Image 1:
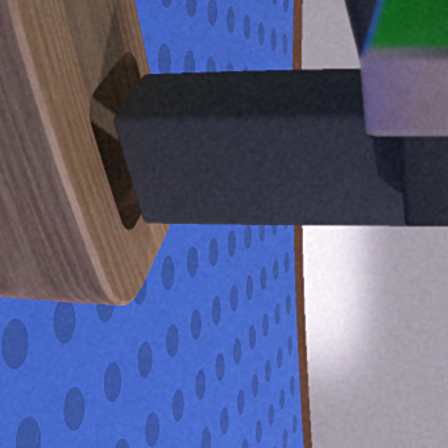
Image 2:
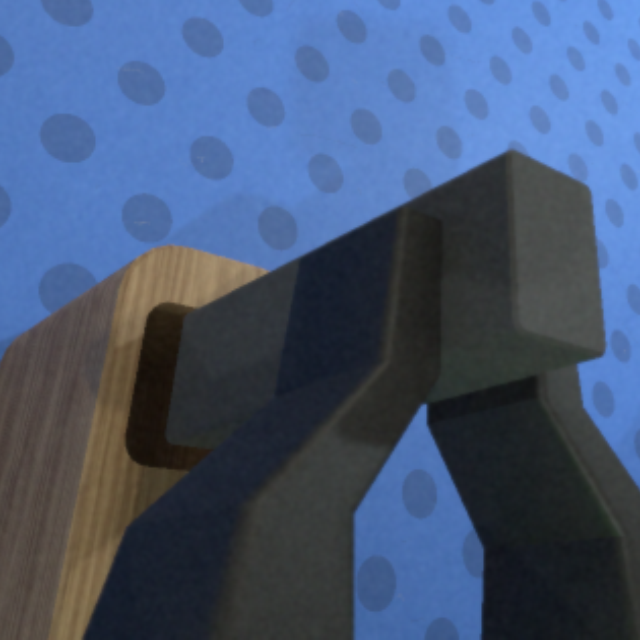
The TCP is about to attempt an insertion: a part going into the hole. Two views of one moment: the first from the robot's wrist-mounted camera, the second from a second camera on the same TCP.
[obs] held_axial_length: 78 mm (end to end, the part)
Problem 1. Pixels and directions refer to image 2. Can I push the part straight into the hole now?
Yes. It's lined up and straight, so push it straight in.

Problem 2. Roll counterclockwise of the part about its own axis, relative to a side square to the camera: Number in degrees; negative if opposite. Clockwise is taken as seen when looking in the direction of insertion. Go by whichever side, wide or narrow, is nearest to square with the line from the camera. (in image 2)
-28
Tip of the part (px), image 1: (143, 148)
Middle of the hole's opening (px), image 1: (128, 141)
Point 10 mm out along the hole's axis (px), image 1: (180, 140)
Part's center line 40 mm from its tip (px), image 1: (373, 147)
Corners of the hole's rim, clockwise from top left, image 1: (132, 43), (164, 171), (127, 240), (84, 102)
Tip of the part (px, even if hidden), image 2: (215, 382)
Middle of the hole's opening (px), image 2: (193, 386)
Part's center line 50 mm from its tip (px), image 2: (401, 310)
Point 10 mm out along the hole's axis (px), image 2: (222, 374)
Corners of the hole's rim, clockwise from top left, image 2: (150, 297), (255, 321), (237, 476), (119, 463)
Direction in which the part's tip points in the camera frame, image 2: [-0.68, 0.37, 0.63]
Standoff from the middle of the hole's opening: 3.6 mm
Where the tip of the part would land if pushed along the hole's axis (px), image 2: (204, 386)
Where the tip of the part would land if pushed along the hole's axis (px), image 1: (124, 148)
